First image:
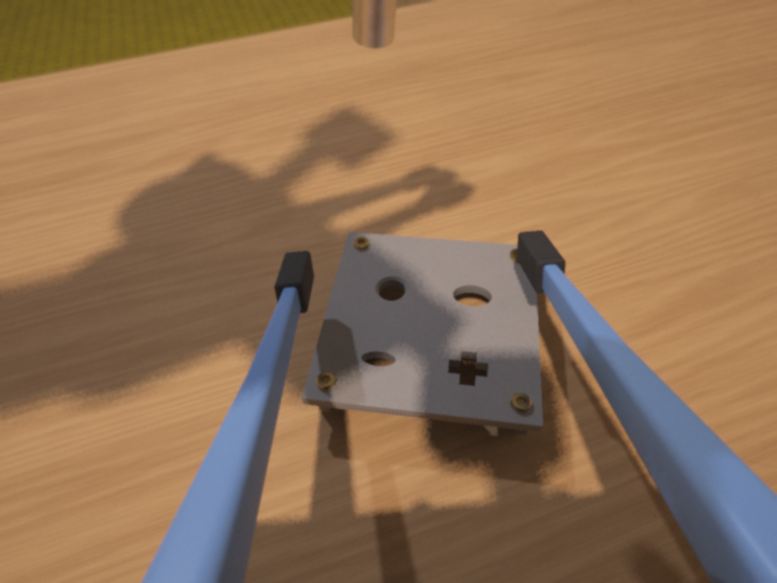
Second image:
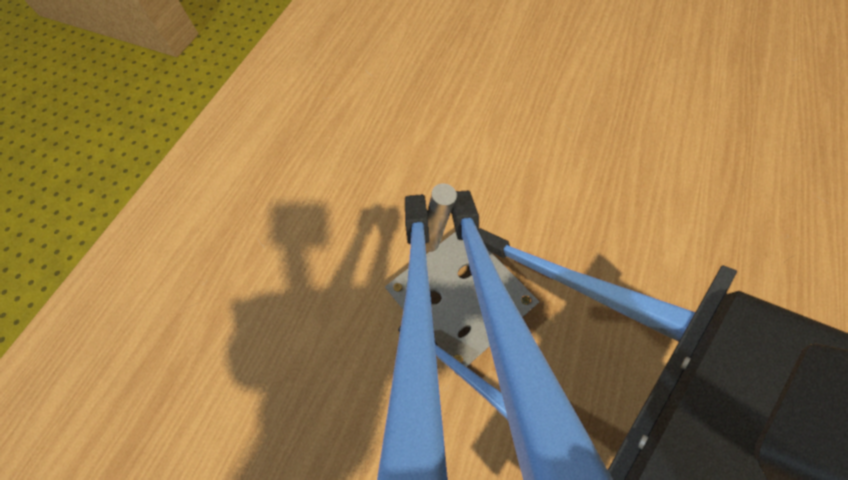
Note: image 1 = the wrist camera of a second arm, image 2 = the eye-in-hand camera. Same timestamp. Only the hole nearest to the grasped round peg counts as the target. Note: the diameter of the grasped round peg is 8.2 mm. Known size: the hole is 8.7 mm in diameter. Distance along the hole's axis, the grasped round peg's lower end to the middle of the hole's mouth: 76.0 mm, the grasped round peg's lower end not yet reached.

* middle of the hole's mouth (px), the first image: (391,288)
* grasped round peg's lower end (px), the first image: (373,36)
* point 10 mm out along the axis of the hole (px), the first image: (390,266)
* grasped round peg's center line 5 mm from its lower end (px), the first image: (374,11)
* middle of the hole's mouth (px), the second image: (434,296)
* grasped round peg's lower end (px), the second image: (429,242)
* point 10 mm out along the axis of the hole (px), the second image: (434,291)
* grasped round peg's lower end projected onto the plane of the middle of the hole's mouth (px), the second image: (431,297)
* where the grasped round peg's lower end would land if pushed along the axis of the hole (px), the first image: (388,286)
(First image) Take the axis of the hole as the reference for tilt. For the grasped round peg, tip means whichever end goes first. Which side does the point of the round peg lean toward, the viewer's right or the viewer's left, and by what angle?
The viewer's left, 5°
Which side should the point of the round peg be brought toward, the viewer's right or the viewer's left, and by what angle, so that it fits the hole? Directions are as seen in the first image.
The viewer's right, 5°
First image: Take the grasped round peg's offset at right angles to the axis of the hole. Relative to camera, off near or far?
Far
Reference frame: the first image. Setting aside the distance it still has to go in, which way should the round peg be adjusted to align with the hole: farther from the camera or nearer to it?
Nearer
